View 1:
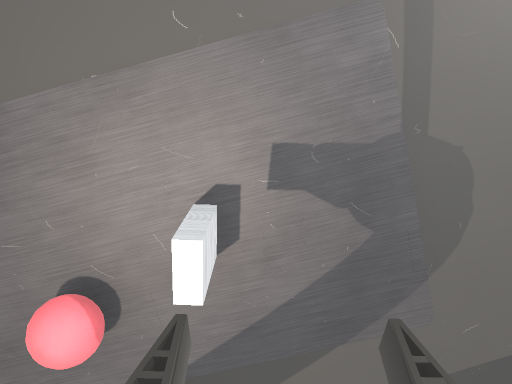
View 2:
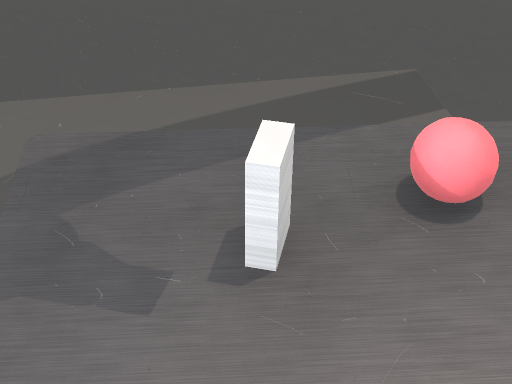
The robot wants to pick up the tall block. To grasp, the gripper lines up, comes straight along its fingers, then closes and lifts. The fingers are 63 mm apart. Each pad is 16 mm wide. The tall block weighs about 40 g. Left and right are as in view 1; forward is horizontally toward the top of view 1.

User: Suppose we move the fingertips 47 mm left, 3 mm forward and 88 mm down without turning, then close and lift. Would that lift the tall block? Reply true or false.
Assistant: true

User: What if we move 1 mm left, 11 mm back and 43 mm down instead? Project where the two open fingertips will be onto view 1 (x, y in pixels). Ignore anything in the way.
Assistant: [205, 291] and [347, 294]

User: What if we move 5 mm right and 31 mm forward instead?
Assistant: [202, 240] and [409, 245]
